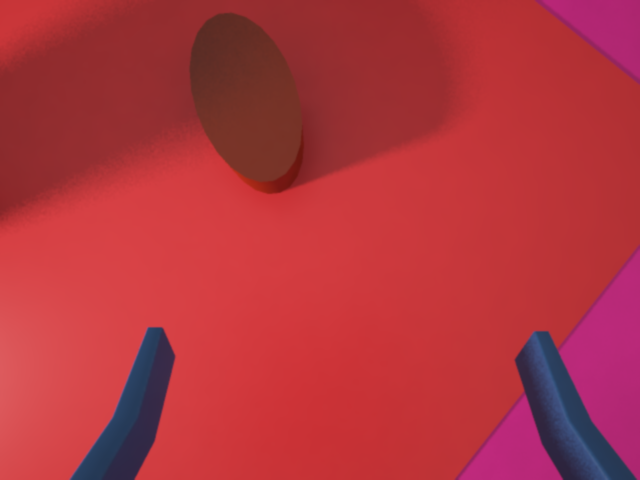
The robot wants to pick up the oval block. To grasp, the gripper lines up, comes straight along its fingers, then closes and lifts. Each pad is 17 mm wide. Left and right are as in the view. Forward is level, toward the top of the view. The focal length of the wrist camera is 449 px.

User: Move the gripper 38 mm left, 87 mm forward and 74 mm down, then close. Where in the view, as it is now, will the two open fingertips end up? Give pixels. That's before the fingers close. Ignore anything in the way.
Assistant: [141, 125] and [363, 129]

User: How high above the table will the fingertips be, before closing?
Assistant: 28 mm

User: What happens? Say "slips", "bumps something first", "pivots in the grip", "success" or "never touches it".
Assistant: success

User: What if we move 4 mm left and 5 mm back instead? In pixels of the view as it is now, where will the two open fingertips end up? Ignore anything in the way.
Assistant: [156, 358] and [510, 362]

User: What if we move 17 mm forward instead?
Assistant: [170, 284] and [522, 289]

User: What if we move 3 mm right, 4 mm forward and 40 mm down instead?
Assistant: [211, 312] and [481, 315]

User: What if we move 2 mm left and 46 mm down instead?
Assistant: [203, 322] and [464, 324]

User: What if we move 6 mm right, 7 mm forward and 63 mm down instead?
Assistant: [230, 300] and [468, 303]

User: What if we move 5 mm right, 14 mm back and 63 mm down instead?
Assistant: [228, 350] and [467, 352]

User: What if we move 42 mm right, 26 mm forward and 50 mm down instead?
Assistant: [314, 256] and [567, 260]

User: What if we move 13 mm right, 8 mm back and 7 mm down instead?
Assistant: [218, 366] and [555, 369]
